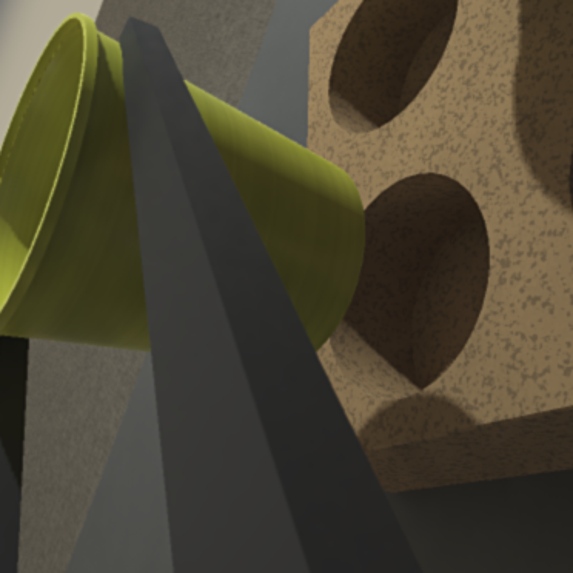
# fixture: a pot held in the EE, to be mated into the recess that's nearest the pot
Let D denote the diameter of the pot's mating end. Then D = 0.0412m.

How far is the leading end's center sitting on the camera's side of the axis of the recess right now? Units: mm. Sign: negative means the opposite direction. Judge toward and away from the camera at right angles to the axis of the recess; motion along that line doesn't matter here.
5.9
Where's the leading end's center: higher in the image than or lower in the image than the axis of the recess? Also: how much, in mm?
lower, 3.1 mm
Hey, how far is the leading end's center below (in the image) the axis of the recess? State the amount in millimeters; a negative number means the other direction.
3.1
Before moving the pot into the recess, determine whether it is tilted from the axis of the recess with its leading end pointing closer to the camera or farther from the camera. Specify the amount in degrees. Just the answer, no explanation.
farther, 2°
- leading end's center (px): (295, 262)
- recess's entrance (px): (398, 282)
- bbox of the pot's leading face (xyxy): [239, 163, 365, 366]
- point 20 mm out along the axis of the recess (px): (315, 252)
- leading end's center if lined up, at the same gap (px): (286, 242)
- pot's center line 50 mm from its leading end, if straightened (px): (61, 179)
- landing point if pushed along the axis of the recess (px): (411, 302)
